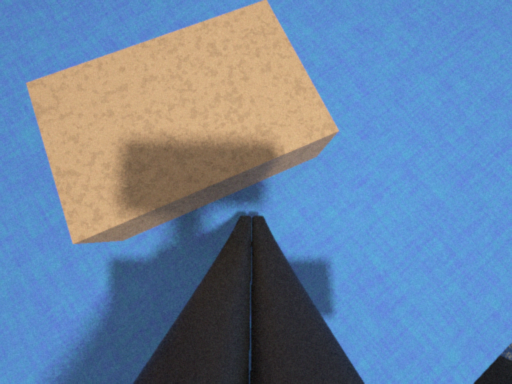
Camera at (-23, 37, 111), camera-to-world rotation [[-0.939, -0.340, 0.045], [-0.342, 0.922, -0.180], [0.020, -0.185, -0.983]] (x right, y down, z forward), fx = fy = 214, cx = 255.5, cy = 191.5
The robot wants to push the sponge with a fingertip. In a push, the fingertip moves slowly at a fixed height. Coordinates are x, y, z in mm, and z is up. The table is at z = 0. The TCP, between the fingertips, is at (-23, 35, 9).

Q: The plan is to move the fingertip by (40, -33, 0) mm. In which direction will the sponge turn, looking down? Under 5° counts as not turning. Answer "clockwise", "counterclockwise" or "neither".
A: neither

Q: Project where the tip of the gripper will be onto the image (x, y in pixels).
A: (199, 139)

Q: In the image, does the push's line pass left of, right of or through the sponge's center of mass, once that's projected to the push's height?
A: Through it

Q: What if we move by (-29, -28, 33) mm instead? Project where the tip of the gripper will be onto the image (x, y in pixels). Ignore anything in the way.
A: (361, 176)
